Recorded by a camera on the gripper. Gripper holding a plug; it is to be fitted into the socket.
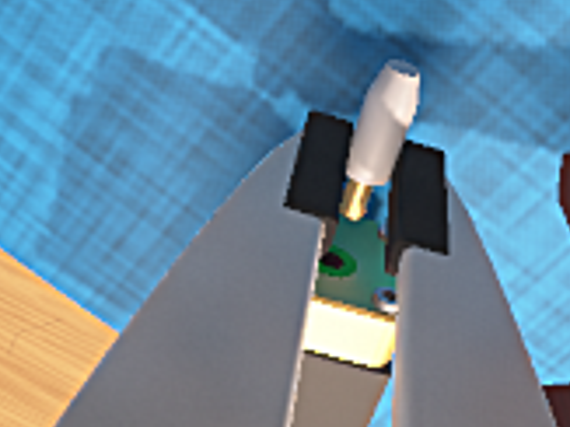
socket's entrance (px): (331, 260)
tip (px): (349, 213)
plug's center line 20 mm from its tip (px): (378, 135)
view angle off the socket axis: 56 degrees
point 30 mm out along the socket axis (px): (373, 144)
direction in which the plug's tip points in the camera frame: [-0.33, 0.87, 0.37]
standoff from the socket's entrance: 10 mm
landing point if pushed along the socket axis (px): (336, 251)
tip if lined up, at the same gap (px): (344, 222)
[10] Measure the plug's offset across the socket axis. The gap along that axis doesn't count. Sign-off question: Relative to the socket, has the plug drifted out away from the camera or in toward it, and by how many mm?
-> Out away from the camera, 4 mm
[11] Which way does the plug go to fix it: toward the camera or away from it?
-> Toward the camera, 4 mm.
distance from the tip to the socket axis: 4 mm
